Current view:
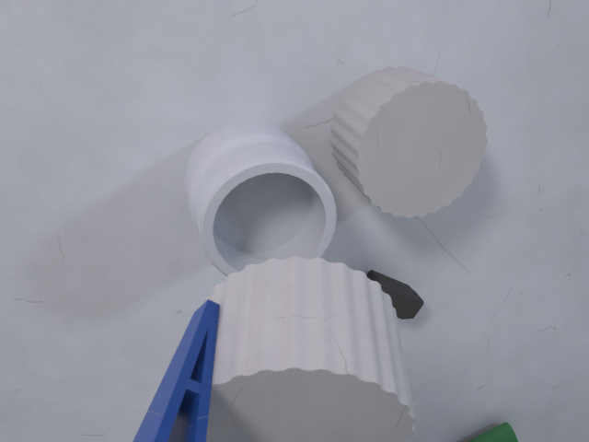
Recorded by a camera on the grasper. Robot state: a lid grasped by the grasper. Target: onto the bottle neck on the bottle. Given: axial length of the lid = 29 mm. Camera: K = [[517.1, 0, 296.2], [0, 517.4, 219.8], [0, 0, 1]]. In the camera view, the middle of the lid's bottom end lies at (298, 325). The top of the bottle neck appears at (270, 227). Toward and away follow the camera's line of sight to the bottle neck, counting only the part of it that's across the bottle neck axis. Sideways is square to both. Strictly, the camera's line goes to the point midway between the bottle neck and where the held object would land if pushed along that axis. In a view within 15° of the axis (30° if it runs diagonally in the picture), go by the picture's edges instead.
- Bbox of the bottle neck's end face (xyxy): [202, 163, 334, 284]
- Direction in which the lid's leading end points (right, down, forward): [0.01, -0.65, 0.76]
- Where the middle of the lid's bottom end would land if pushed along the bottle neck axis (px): (266, 251)
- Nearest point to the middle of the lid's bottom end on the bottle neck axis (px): (304, 296)
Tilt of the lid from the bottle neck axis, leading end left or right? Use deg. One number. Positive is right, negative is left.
19
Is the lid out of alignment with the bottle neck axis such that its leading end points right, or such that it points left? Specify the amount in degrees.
Right, 19°
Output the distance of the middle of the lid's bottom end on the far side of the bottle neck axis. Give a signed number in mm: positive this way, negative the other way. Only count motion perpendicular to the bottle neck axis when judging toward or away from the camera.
8
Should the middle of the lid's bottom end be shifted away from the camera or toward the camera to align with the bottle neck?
Toward
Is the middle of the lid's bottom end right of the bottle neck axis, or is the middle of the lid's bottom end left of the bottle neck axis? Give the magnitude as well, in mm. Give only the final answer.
Left, 5 mm
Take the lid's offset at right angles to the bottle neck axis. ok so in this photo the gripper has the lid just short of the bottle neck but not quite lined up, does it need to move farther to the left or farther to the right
farther to the right
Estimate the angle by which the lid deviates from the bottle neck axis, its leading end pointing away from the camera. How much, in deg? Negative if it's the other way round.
-9
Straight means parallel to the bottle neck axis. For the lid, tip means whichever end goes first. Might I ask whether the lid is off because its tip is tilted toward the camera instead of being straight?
Yes
